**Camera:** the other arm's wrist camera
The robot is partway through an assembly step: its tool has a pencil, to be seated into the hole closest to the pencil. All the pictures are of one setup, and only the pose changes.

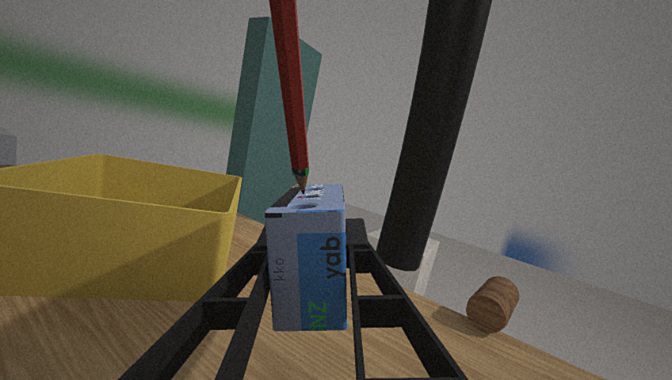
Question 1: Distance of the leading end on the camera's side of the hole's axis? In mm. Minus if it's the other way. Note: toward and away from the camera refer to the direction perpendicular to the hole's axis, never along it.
-5
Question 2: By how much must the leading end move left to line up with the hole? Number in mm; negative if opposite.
1
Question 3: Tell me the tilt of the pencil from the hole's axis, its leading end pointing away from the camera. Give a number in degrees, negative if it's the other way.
34.4
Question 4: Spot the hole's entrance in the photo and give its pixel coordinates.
[302, 205]
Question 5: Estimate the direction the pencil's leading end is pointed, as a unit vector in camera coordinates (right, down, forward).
[-0.01, 0.71, 0.70]

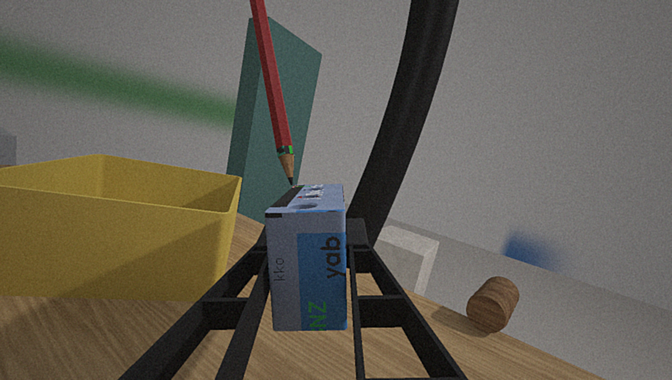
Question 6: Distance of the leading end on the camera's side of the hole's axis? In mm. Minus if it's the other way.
2
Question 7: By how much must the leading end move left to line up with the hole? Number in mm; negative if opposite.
-4
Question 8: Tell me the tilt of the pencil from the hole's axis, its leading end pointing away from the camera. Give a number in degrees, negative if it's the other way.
-24.9
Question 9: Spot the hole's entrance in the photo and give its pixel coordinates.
[302, 205]
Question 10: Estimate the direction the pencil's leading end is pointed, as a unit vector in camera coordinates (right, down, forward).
[0.21, 0.95, -0.23]

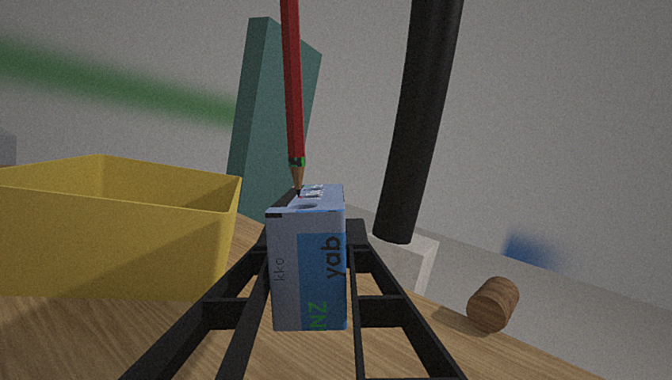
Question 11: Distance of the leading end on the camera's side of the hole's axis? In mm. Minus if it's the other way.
1
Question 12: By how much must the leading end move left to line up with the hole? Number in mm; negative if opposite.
-1
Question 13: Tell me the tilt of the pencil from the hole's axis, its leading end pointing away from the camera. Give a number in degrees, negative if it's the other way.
-0.1
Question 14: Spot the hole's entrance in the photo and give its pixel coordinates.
[302, 205]
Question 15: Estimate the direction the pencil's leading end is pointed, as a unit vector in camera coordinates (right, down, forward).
[0.02, 0.98, 0.18]

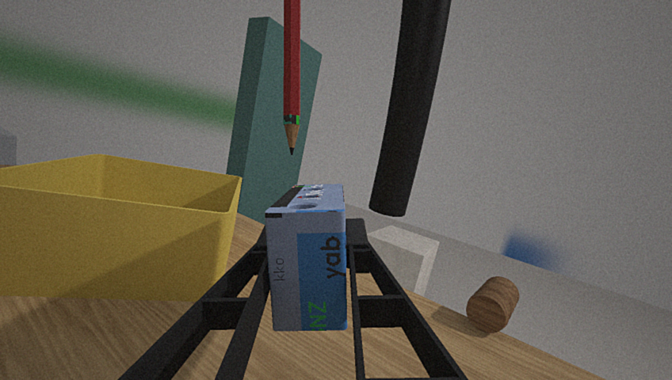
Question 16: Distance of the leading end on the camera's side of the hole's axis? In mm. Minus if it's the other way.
-5
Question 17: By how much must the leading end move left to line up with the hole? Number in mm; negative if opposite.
-3
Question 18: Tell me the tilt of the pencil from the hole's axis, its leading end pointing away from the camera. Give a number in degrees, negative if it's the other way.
-6.9
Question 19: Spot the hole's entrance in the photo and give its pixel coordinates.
[302, 205]
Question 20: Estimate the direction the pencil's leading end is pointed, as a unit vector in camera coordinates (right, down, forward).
[-0.01, 1.00, 0.05]
